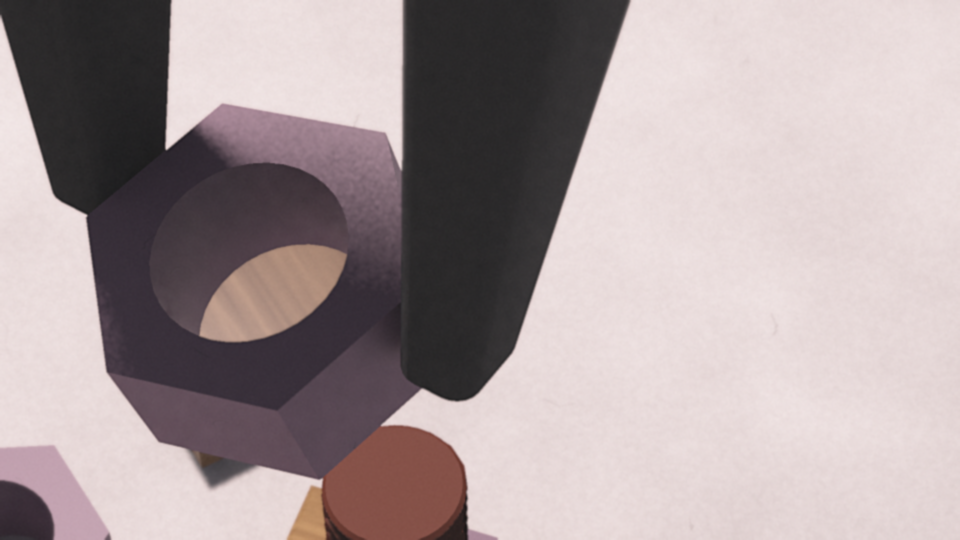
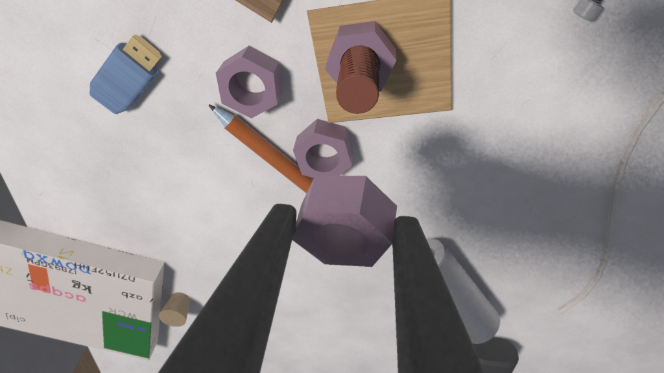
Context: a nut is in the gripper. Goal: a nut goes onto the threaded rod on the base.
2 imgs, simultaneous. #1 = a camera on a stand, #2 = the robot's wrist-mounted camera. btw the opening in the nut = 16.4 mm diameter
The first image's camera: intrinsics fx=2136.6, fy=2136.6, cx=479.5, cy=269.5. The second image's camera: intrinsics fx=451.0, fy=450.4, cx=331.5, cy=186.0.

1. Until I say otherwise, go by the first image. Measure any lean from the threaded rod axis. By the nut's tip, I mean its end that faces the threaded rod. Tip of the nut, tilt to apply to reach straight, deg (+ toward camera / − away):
6.5°
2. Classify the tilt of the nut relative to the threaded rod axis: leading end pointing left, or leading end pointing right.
Right
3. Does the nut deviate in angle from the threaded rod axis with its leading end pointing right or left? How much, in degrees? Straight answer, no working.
11.1° right
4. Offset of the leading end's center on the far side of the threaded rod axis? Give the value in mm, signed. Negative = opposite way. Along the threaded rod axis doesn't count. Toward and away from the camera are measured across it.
-11.2
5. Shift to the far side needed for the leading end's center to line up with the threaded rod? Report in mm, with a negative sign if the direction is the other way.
+11.2
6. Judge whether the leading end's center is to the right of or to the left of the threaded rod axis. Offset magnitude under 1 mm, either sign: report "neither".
Left
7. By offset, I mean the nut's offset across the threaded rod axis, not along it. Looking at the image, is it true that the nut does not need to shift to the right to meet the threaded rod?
No
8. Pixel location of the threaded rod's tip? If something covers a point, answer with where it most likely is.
(394, 483)
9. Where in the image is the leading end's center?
(292, 328)
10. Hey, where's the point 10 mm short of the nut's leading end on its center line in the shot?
(260, 271)
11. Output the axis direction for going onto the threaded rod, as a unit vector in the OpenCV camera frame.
[0.00, 0.60, 0.80]
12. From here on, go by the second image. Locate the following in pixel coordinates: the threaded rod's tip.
(357, 95)
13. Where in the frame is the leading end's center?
(348, 204)
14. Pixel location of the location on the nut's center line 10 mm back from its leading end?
(342, 231)
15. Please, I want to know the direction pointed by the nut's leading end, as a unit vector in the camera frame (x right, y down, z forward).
[0.18, -0.75, 0.64]
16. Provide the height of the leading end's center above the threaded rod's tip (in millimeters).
45.0
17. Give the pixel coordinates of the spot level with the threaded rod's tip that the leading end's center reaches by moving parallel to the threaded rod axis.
(355, 128)
